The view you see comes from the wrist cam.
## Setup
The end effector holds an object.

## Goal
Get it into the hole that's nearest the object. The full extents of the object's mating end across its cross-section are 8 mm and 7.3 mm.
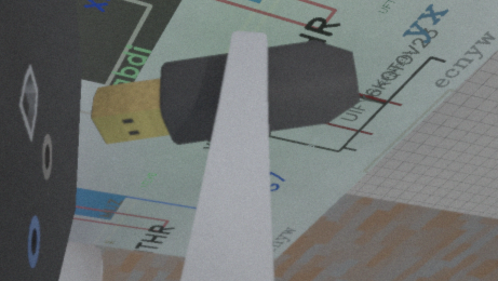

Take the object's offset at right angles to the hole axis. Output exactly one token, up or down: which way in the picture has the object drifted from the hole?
down
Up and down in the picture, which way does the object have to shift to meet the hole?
Up
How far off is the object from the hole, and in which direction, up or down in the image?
2.7 mm down
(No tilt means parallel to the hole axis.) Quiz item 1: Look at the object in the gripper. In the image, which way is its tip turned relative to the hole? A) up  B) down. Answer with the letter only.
B
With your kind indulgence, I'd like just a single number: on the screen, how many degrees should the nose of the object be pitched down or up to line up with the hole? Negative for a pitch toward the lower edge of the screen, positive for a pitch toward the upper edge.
+7°
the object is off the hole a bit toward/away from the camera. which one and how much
toward, 1.9 mm
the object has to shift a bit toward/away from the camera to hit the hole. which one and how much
away, 1.9 mm
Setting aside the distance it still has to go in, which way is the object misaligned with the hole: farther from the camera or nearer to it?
Nearer
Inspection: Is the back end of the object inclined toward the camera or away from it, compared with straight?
The back end is inclined 10° toward the camera.
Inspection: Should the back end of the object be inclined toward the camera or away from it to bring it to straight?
The back end should be inclined 10° away from the camera.
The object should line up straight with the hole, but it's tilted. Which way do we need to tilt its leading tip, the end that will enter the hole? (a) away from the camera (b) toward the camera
b
